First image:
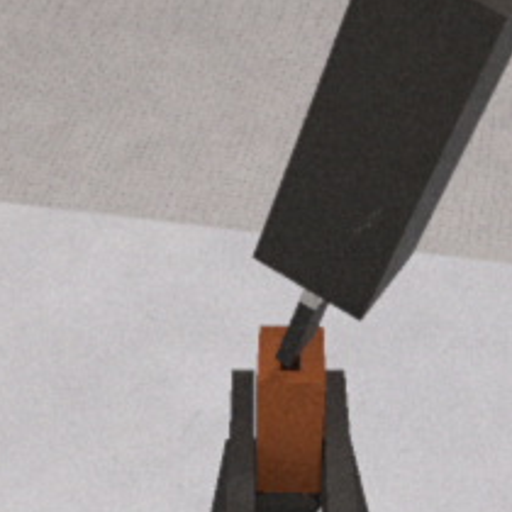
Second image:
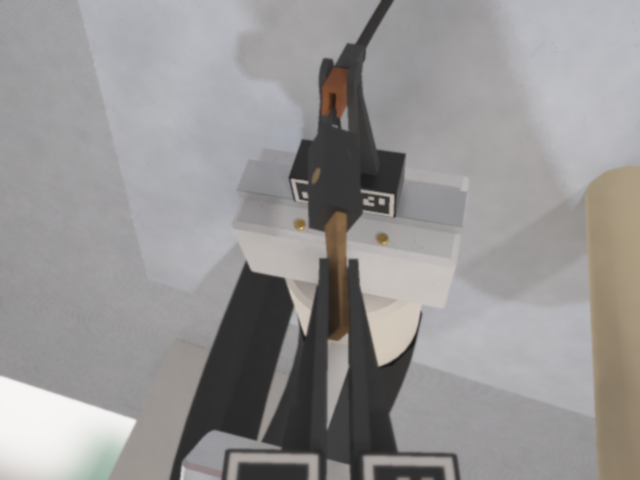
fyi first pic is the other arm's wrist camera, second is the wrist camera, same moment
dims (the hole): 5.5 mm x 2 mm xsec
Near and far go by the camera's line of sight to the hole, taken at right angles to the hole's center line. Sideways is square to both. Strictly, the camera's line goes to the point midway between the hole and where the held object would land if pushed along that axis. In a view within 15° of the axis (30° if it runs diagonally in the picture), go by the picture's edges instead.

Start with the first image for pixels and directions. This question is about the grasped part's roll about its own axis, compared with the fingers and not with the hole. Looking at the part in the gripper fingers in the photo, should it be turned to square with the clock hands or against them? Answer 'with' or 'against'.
against
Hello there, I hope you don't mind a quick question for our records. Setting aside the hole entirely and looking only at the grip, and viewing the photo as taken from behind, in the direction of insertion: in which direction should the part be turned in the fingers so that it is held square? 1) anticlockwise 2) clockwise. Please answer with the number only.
1
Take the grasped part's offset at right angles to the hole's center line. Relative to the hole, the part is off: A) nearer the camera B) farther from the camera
A
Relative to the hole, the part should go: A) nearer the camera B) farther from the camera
B
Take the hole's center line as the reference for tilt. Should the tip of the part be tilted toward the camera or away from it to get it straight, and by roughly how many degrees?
Toward the camera, 13°
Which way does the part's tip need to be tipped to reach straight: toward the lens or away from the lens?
Toward the lens, by 13°.
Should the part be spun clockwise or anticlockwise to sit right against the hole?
anticlockwise
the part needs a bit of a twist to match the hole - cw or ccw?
ccw
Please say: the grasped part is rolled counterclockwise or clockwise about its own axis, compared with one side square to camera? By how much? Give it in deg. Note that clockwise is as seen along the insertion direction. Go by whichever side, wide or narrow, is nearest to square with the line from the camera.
11° clockwise
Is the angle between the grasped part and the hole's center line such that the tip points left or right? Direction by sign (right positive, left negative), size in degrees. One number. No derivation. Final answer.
-16
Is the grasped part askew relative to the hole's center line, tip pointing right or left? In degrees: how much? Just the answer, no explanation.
16° left
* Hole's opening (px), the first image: x=291, y=353
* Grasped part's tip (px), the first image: x=293, y=348
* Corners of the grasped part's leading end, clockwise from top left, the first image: x=298, y=329, x=313, y=337, x=288, y=368, x=273, y=359
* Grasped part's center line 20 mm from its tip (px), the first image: x=369, y=177
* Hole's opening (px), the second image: x=332, y=101
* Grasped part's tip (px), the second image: x=330, y=114
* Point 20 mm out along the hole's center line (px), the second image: x=314, y=136
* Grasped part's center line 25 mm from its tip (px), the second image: x=333, y=177
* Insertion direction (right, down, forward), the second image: [0.26, -0.66, 0.71]
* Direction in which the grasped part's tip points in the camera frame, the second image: [-0.02, -0.82, 0.57]
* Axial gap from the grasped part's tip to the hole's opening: 2.3 mm
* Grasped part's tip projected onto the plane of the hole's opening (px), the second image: x=332, y=110
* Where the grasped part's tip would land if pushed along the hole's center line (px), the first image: x=293, y=369
